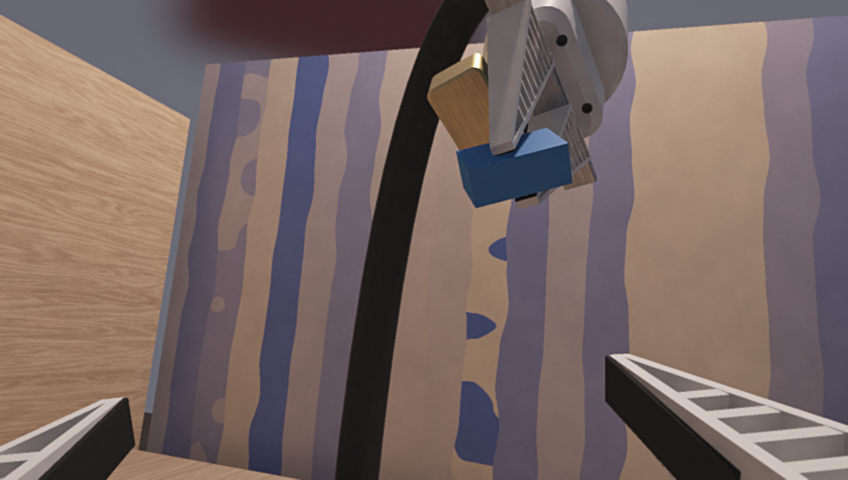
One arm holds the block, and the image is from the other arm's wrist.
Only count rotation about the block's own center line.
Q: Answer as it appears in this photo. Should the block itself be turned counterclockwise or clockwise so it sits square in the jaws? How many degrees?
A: Counterclockwise, 15°
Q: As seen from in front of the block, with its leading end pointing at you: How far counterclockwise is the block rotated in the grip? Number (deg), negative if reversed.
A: -15
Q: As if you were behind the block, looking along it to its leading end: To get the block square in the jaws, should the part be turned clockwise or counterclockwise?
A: Clockwise
